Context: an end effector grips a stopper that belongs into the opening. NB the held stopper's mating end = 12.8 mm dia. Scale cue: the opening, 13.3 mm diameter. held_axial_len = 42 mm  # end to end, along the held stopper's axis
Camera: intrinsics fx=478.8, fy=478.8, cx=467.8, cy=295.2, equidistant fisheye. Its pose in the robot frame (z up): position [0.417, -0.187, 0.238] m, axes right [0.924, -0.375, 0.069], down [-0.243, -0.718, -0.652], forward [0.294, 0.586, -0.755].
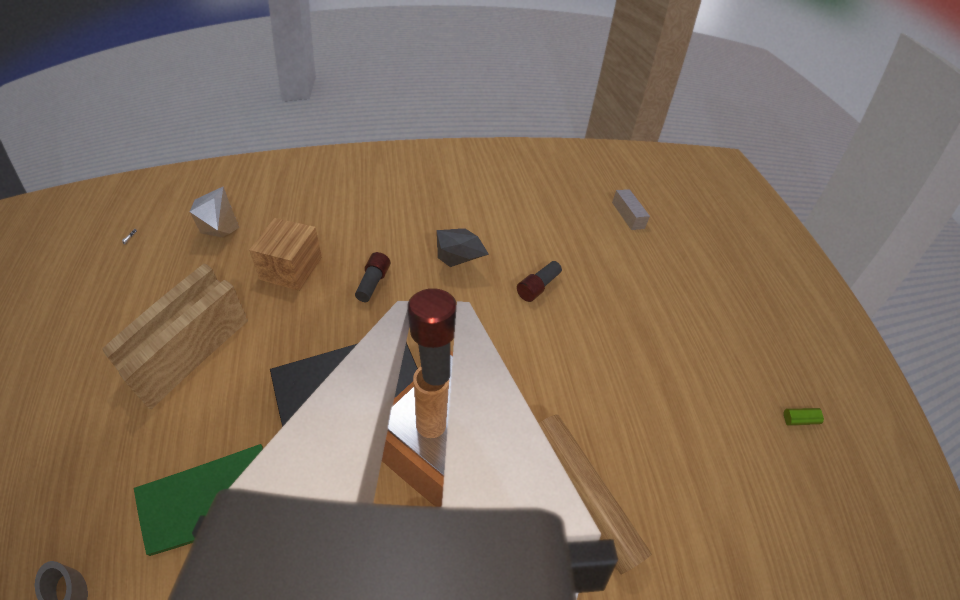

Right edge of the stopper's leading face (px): (450, 374)
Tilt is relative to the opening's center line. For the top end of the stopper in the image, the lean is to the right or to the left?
left
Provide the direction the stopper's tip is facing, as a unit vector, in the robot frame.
[0.02, -0.13, -0.99]
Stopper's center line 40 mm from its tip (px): (432, 306)
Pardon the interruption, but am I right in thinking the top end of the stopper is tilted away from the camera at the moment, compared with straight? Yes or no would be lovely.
Yes
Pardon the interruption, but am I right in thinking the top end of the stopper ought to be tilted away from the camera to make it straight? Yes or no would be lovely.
No
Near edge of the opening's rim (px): (431, 391)
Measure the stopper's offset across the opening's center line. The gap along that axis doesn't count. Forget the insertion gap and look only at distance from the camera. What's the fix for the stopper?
Move it away from the camera.
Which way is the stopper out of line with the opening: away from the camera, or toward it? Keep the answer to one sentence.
It is out of line toward the camera.
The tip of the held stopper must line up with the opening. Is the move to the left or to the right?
Left
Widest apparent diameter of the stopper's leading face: 28 px
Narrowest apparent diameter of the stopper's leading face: 22 px
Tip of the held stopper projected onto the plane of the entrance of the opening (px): (436, 386)
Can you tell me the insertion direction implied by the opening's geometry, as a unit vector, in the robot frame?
[0.00, 0.00, -1.00]
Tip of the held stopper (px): (436, 374)
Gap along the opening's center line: 10.2 mm
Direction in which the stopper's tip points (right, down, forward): [-0.01, 0.73, 0.68]
